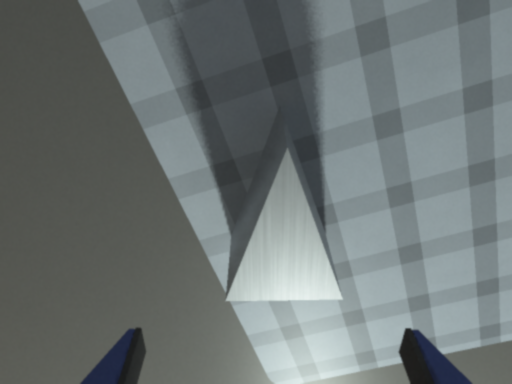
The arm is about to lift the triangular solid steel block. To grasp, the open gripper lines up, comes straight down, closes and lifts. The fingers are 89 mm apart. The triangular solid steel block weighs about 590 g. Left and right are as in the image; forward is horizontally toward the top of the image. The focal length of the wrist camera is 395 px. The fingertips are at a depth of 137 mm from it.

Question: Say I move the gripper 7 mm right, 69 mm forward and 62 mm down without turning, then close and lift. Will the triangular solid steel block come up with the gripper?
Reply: No.

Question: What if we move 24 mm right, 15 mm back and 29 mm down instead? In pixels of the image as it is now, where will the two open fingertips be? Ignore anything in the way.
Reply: (222, 306) and (429, 307)

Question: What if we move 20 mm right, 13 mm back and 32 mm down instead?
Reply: (213, 299) and (418, 299)
